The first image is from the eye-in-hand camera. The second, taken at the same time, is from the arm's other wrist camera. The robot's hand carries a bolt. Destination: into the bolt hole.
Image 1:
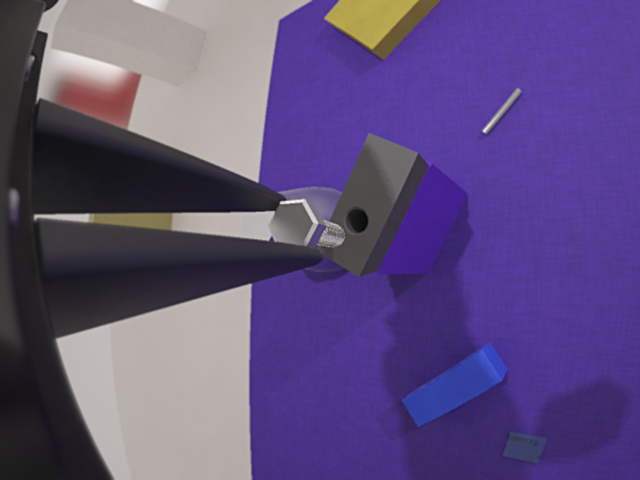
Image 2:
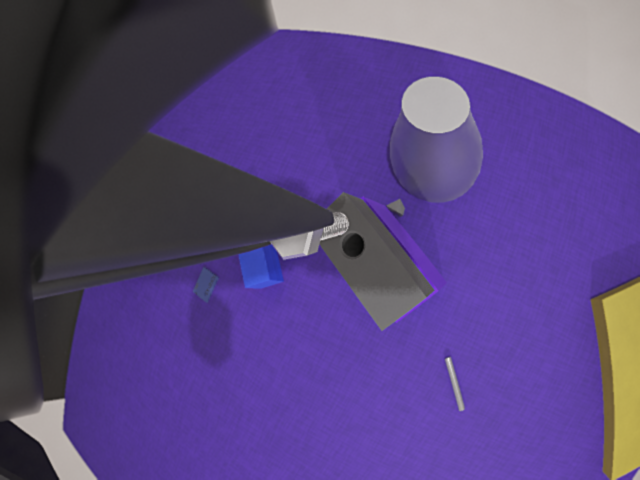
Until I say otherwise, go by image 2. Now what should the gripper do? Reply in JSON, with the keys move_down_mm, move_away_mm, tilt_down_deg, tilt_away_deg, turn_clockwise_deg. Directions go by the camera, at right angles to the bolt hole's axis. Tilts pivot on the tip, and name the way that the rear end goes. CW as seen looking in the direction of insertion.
{"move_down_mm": 10.2, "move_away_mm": -5.1, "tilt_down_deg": -9, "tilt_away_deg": 3, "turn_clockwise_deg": 0}
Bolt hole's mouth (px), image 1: (356, 221)
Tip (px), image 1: (334, 236)
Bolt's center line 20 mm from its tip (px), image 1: (319, 232)
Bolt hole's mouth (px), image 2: (352, 244)
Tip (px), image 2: (338, 223)
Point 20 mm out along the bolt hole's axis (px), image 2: (335, 244)
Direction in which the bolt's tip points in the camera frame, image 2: [0.45, -0.13, 0.89]
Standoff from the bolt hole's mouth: 9 mm
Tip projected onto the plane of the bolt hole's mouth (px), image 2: (345, 224)
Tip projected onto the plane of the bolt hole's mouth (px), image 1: (341, 235)
